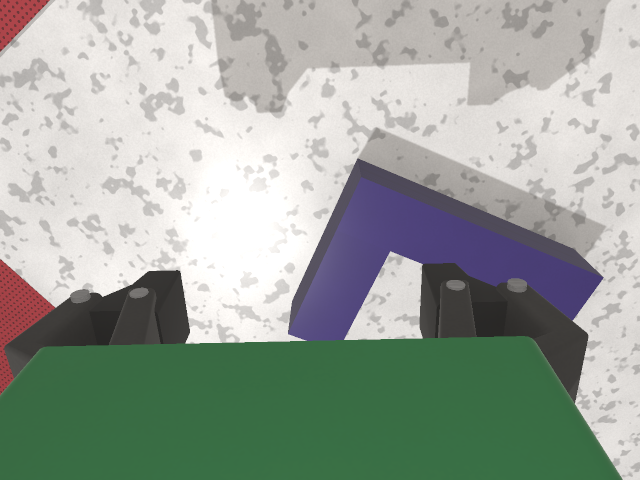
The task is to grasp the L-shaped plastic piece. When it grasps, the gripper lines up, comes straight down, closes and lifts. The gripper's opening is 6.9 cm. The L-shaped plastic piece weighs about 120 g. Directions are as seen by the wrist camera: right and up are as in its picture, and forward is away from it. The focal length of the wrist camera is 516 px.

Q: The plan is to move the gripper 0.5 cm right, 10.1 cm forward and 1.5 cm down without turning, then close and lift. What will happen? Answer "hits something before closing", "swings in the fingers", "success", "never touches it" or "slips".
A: success

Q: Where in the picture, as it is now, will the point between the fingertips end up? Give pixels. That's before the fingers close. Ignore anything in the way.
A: (319, 306)

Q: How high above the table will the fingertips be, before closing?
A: 1.5 cm

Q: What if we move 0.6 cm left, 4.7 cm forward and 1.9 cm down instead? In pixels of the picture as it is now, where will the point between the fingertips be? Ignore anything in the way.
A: (289, 335)

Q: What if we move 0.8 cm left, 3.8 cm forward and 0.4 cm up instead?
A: (283, 278)

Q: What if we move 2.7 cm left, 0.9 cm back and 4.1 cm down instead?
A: (201, 453)

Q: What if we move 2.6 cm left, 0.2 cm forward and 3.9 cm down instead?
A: (214, 431)
